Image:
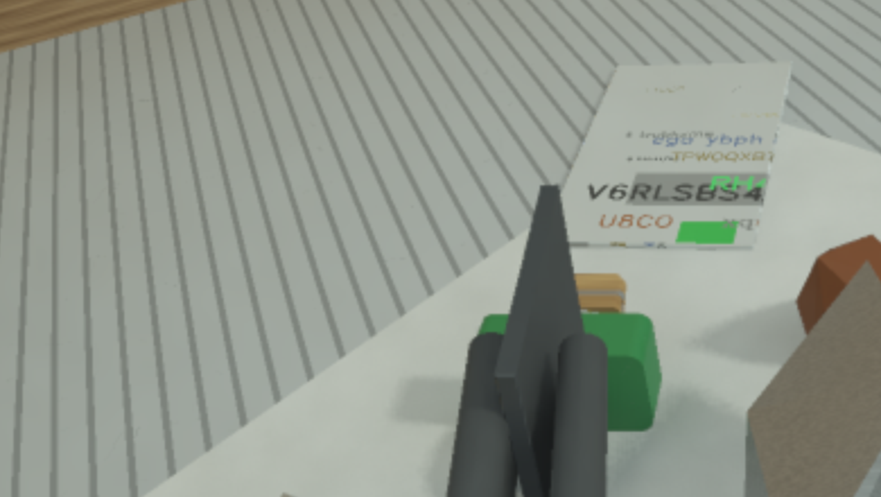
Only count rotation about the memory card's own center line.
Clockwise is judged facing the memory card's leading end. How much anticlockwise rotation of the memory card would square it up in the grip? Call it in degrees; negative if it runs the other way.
7

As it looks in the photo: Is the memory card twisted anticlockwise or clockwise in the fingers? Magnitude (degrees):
Anticlockwise, 7°

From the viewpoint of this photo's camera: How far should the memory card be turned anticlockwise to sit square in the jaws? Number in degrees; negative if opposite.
-7

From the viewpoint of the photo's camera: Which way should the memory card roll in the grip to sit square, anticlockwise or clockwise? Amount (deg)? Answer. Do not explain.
Clockwise, 7°
